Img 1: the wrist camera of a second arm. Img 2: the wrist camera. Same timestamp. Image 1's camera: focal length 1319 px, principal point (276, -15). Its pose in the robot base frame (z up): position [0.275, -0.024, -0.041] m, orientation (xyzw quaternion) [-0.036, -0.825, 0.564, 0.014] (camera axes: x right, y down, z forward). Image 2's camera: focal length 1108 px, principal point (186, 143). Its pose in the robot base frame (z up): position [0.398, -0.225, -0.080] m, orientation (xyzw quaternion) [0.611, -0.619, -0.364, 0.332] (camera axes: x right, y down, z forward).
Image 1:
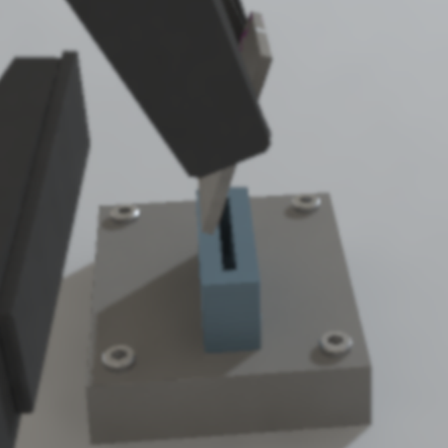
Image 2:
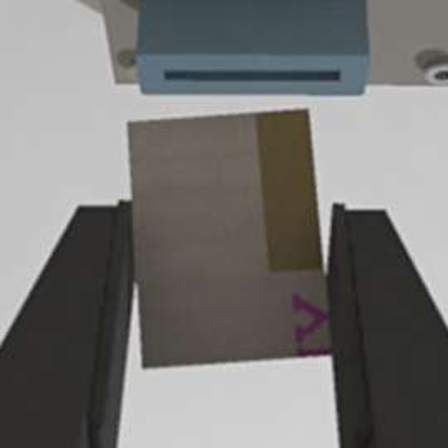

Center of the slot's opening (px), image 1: (226, 232)
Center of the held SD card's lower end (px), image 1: (204, 202)
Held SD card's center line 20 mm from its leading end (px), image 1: (239, 97)
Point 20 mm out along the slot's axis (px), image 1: (222, 132)
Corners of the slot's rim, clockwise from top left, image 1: (215, 197), (229, 196), (237, 270), (222, 271)
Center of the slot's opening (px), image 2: (251, 75)
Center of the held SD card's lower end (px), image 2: (217, 116)
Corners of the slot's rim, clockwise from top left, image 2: (163, 70), (341, 70), (340, 81), (164, 80)
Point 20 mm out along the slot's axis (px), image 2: (251, 203)
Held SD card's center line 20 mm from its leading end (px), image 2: (229, 267)
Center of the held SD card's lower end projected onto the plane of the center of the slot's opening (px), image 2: (218, 60)
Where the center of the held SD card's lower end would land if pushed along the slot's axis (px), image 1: (206, 247)
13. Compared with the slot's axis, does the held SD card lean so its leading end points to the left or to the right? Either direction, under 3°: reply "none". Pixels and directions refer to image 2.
Left
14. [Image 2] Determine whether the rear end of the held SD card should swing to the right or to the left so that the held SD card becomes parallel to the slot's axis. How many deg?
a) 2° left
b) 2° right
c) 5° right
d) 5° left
d
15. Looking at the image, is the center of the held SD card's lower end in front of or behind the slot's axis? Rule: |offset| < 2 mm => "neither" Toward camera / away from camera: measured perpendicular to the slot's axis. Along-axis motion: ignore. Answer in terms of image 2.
In front
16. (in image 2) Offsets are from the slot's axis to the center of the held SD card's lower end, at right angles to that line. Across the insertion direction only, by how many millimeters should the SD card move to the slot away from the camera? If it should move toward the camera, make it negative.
+3.6 mm
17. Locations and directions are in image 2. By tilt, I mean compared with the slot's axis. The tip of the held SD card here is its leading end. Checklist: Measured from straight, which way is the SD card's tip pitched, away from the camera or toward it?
The tip is pitched 19° toward the camera.
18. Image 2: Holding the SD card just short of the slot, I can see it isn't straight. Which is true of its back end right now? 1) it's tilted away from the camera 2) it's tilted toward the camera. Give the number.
1
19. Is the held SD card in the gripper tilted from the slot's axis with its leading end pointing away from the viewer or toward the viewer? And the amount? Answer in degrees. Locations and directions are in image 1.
6° toward
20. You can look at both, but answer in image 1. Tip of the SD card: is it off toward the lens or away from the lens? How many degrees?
Toward the lens, 6°
